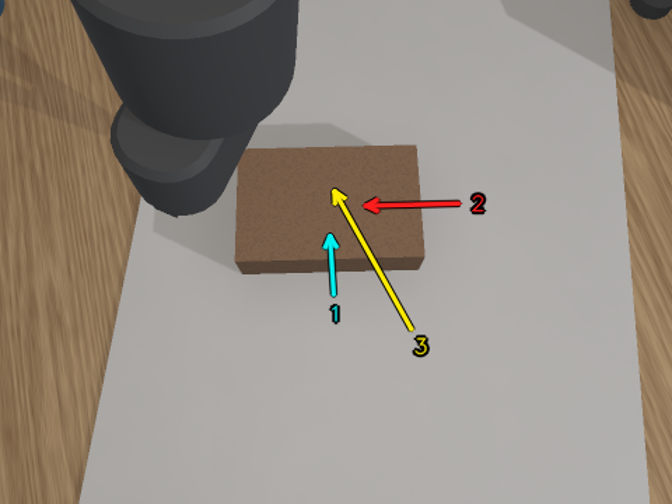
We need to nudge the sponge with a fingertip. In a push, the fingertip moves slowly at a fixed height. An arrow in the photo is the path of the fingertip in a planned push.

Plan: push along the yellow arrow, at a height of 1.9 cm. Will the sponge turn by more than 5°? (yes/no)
yes
